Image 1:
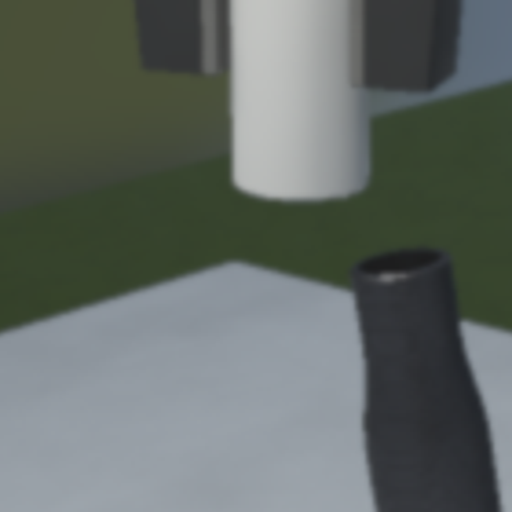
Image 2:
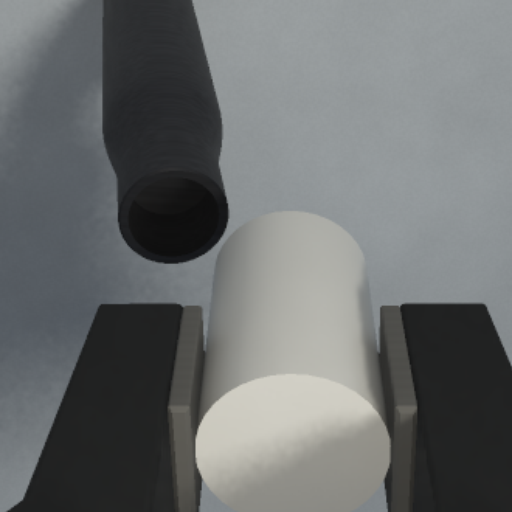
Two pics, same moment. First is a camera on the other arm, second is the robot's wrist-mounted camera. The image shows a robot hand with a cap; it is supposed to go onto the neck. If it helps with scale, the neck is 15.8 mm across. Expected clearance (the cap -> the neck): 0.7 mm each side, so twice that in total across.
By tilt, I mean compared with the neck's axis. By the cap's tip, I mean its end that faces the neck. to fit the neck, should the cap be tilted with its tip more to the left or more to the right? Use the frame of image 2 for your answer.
left
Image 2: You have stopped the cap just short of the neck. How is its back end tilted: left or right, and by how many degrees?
Left, 9°
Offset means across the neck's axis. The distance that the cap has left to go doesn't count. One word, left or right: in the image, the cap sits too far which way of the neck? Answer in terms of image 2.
right
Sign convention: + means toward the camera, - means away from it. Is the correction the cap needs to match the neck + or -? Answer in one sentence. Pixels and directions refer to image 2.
The correction is +.
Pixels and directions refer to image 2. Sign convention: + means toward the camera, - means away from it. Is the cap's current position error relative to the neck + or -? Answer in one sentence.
The error is -.
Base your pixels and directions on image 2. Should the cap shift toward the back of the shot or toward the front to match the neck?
Toward the front
